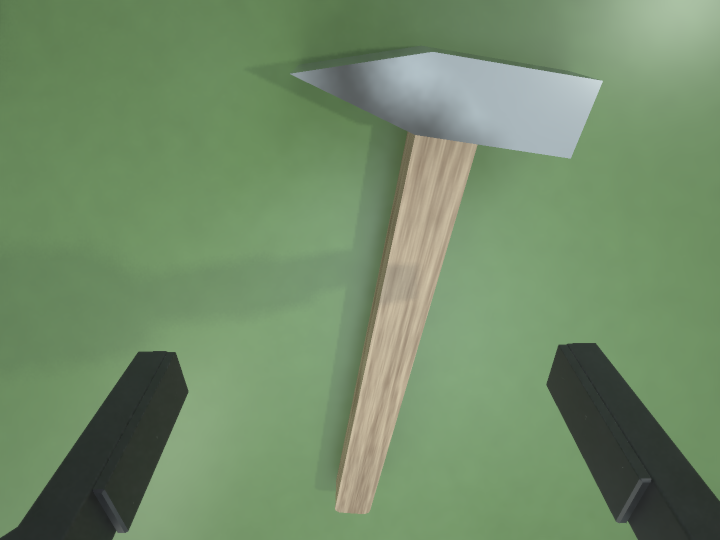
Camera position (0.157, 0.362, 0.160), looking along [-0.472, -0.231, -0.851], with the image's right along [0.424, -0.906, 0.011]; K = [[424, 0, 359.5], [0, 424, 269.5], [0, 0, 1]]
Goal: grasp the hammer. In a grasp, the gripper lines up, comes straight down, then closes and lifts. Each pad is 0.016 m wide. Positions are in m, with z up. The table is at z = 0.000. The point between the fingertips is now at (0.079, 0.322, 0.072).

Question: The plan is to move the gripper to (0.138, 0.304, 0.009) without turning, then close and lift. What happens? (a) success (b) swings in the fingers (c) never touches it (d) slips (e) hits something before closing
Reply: a

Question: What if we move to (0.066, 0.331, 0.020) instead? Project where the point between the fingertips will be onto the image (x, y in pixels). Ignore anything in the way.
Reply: (330, 289)
